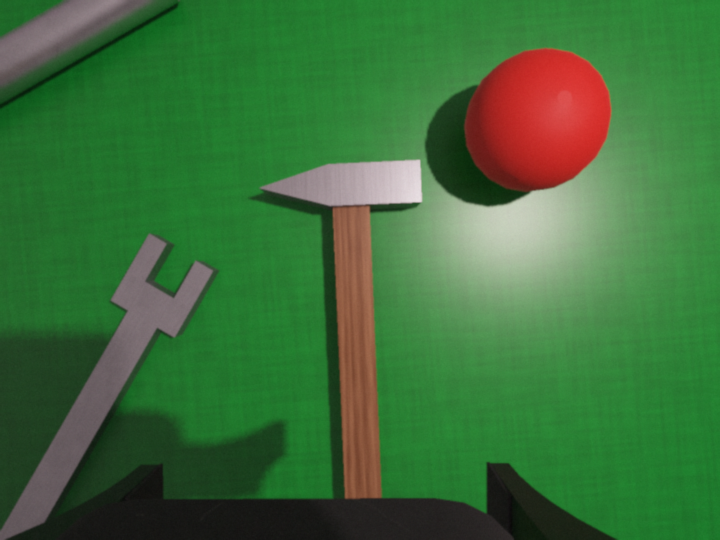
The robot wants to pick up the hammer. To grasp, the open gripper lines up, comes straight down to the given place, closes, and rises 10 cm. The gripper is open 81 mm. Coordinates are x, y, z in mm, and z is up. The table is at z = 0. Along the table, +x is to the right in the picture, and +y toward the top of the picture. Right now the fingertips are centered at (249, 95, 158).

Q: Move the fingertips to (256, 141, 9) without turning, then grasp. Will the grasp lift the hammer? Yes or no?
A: Yes

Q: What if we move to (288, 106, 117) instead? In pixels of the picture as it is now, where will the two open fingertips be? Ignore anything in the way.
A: (329, 401) and (566, 400)

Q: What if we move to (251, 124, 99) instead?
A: (238, 340) and (448, 339)
